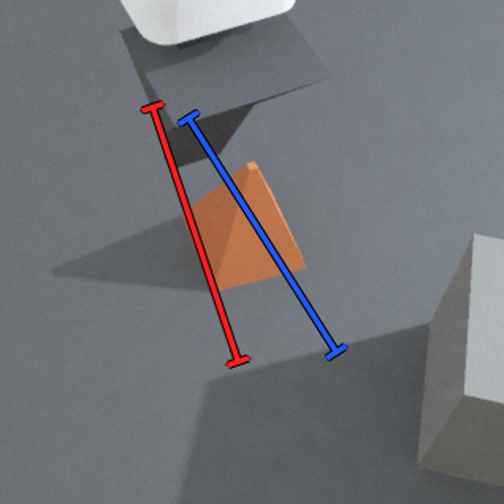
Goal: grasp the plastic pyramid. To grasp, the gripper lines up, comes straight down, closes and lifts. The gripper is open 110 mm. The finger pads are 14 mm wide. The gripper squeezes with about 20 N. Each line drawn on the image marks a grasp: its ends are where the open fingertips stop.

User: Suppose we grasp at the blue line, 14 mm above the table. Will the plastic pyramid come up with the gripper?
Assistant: Yes.
